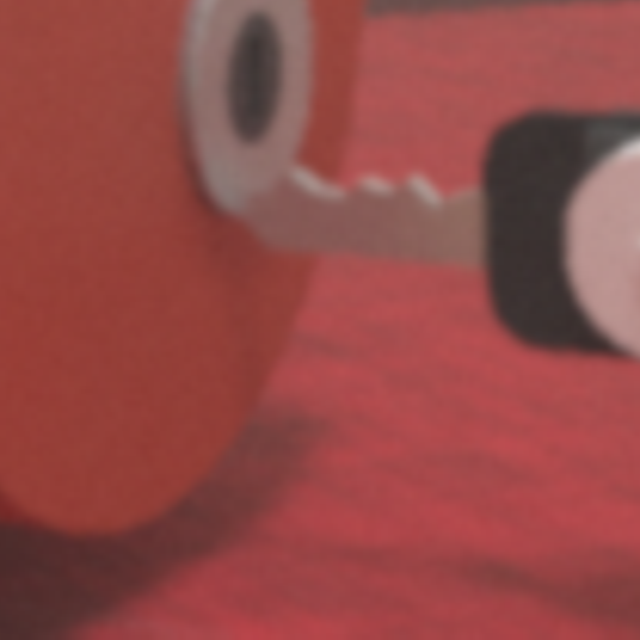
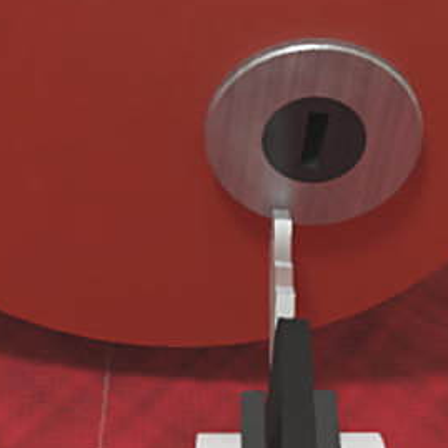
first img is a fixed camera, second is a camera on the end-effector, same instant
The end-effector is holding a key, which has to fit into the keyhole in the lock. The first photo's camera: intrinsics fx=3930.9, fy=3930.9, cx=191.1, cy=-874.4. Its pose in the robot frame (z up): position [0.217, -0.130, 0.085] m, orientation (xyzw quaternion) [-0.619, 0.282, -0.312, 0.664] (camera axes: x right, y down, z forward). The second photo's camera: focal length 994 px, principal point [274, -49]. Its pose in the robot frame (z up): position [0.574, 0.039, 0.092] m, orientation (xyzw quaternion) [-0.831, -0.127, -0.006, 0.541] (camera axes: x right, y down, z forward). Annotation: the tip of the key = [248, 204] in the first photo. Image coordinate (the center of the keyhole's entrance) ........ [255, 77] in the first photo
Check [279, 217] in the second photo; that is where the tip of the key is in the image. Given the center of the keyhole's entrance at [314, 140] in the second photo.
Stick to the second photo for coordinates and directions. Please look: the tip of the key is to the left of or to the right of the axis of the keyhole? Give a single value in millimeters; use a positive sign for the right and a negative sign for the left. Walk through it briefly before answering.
Tip at [279, 217], keyhole at [314, 140]
Gap along the axis ≈ 0.7 mm
Pushed straight in, it lands at [279, 213]
Its miss has a component of 39.7 px to the left
Scale that way ≈ 6.94 px/mm
Offset = 39.7 / 6.94 = 5.7 mm
Answer: -5.7

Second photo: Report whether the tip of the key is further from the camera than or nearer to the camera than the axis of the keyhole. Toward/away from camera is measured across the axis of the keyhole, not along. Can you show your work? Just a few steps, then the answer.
The second photo: tip at [279, 217], keyhole at [314, 140]
The first photo: tip at [248, 204], keyhole at [255, 77]
Let g be the gap along the axis, d the offset away from the second photo's camera, and s the offset to the right in the second photo
s ≈ -5.7 mm
In the second photo it looks 10.5 mm out along the axis: 0.59 g + 0.81 d + 0.03 s = 10.5
In the first photo it looks 0.4 mm out along the axis: 0.9 g + 0.17 d + 0.4 s = 0.4
Solving: g = 0.6 mm, d = 12.8 mm
Answer: further

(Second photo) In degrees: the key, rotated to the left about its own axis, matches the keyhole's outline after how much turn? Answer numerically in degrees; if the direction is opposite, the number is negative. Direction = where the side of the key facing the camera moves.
-3

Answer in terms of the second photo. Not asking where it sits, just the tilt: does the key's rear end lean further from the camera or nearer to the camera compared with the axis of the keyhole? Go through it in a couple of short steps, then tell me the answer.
If it were straight, the key would be seen about 40° from end-on
It's seen about 38° from end-on
Its rear end leans 40 - 38 = 2° nearer to the camera, so its tip points further from the camera
Answer: nearer
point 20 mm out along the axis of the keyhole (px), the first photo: [416, 93]
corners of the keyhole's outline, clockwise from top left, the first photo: [250, 36], [261, 33], [260, 118], [249, 122]
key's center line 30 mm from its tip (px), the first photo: [492, 224]
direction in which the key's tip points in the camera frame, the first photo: [-0.88, 0.05, 0.47]
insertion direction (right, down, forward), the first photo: [-0.89, 0.02, 0.45]
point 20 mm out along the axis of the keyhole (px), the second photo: [324, 237]
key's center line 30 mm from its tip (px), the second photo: [283, 378]
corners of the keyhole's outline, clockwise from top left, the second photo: [309, 111], [329, 114], [318, 168], [298, 166]
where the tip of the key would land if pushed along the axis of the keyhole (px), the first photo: [242, 203]
